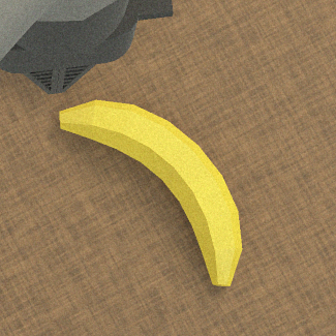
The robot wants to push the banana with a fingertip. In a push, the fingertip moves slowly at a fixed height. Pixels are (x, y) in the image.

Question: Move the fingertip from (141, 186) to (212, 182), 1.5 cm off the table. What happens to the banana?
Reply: It slides, and turns counterclockwise by about 15° (seen from above).
